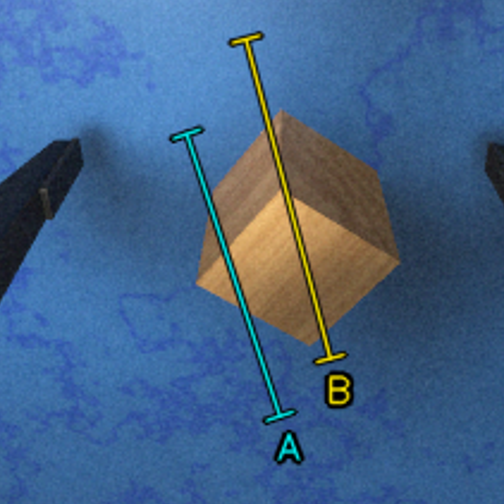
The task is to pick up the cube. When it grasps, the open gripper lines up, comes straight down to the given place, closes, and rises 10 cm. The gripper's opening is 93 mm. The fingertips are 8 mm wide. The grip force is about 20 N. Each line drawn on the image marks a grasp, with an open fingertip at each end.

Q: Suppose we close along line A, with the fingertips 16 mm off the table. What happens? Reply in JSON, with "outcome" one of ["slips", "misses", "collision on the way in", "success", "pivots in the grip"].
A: {"outcome": "slips"}
